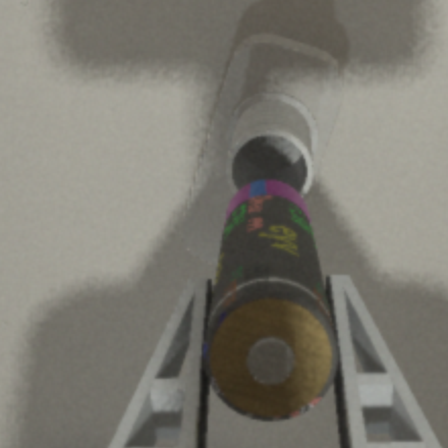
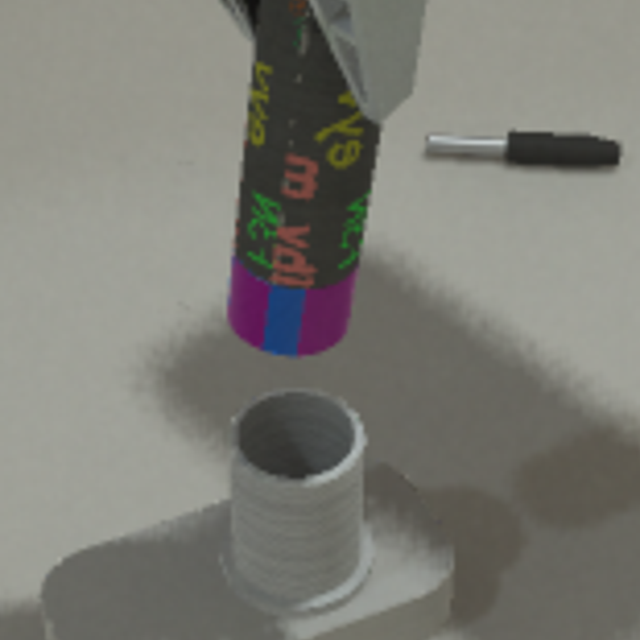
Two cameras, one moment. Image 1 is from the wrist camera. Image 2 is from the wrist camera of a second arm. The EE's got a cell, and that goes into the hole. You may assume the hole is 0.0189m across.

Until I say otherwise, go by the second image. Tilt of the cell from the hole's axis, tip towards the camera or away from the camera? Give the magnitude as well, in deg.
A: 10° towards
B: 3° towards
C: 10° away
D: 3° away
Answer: B

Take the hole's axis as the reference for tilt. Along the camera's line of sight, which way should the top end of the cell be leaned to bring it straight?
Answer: Toward the camera

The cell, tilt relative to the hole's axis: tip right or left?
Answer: Left

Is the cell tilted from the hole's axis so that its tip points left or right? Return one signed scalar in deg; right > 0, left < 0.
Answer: -7

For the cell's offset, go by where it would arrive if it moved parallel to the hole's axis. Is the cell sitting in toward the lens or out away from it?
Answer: in

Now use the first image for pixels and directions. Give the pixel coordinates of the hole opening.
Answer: (269, 171)

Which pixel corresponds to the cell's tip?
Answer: (267, 220)

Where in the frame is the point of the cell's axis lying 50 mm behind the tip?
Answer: (269, 313)

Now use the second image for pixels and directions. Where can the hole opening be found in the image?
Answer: (295, 434)

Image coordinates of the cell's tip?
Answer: (287, 317)

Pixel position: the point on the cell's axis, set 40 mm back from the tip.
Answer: (318, 91)

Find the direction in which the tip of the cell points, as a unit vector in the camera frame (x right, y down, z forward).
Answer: [-0.05, 0.74, 0.67]

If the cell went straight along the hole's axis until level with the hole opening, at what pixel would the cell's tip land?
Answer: (289, 440)

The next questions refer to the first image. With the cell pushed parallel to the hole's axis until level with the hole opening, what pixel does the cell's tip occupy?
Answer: (270, 177)

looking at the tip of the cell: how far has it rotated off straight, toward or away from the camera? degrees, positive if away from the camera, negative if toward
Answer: +7°
